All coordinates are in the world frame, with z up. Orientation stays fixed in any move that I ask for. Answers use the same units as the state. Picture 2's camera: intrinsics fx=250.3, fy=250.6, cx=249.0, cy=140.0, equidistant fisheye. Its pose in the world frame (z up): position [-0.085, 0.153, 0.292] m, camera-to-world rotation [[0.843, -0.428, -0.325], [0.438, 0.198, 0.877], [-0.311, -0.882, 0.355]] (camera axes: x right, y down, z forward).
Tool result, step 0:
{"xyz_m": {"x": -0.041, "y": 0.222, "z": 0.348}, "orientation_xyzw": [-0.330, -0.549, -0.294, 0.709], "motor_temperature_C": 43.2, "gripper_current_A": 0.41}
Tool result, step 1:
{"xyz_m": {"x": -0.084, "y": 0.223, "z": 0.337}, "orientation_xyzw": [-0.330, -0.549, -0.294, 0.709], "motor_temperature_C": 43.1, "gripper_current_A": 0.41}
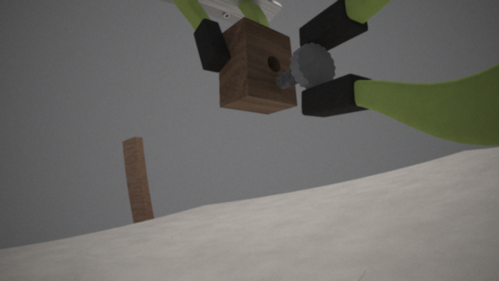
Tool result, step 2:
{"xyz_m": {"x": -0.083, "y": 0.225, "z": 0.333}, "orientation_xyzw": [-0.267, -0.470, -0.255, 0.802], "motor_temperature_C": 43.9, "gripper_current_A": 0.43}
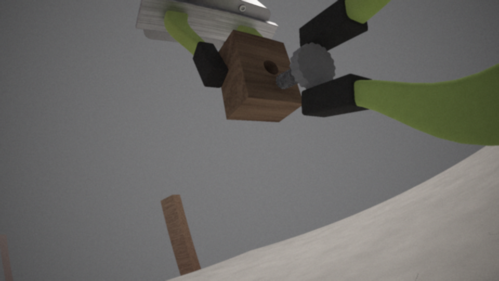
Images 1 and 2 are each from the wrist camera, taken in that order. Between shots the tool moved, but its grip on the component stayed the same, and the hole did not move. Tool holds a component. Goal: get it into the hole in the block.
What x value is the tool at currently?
-0.083
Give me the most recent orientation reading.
[-0.267, -0.470, -0.255, 0.802]
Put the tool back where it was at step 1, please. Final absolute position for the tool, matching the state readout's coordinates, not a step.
{"x": -0.084, "y": 0.223, "z": 0.337}
